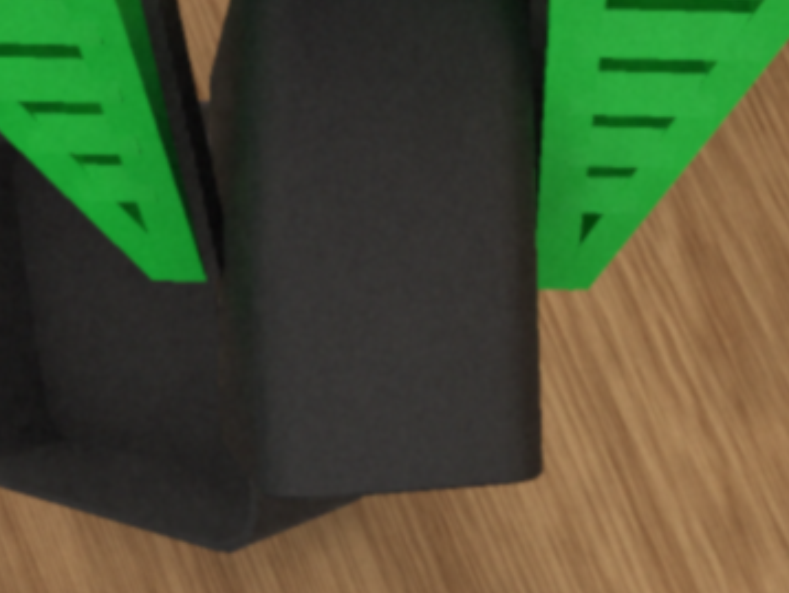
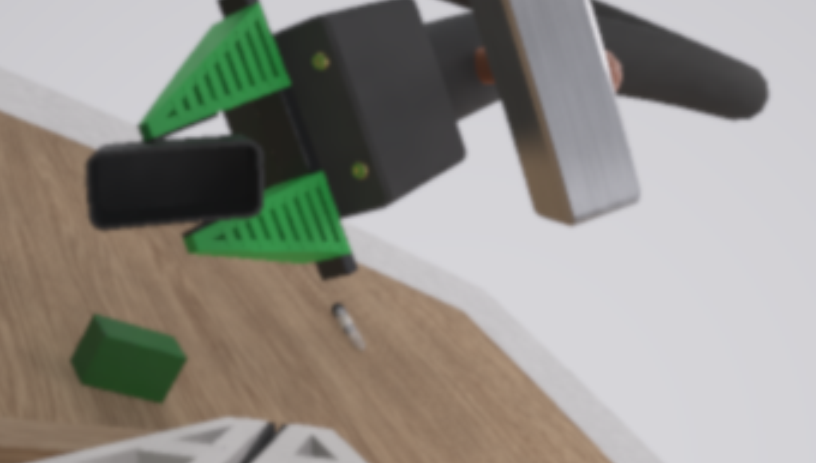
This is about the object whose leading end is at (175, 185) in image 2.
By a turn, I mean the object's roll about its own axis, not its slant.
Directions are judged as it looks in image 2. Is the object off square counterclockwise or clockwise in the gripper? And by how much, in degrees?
Clockwise, 19°

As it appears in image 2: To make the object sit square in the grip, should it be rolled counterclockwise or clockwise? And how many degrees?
Counterclockwise, 19°

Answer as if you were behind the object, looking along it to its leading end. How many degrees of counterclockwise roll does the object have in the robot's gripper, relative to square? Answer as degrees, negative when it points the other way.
19

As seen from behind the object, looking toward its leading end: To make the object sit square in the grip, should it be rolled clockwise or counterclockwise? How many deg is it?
Clockwise, 19°
